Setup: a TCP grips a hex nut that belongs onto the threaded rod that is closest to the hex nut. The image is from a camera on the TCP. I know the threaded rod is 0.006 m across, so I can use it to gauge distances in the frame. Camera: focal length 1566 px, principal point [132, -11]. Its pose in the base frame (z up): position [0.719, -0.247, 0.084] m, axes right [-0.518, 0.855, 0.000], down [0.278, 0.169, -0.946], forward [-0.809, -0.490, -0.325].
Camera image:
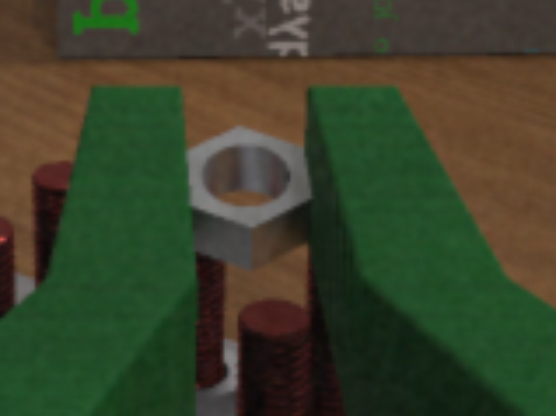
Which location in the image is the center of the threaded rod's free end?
[274, 316]

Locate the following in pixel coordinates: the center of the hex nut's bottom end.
[245, 221]

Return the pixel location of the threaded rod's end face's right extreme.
[311, 318]

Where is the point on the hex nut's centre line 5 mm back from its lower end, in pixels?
[245, 176]

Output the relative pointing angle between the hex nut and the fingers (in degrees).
71 degrees

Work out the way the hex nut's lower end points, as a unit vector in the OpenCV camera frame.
[0.04, 0.79, 0.61]

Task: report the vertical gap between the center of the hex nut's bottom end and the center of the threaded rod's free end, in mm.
7.3 mm

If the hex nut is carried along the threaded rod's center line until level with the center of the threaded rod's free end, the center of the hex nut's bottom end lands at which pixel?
[242, 302]

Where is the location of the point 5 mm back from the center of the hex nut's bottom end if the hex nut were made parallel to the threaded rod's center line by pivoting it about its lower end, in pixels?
[246, 164]

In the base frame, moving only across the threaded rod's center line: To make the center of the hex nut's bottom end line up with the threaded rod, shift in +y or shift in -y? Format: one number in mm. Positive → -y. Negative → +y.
-3.2

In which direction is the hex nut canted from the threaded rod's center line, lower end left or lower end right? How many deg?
0 degrees

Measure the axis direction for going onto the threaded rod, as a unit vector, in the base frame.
[0.00, 0.00, -1.00]

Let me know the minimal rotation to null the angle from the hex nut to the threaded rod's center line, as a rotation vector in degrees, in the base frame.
[8, -17, 0]

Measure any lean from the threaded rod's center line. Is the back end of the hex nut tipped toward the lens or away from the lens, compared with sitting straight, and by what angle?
Toward the lens, 19°

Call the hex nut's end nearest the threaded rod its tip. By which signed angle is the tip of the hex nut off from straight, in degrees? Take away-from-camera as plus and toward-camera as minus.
+19°
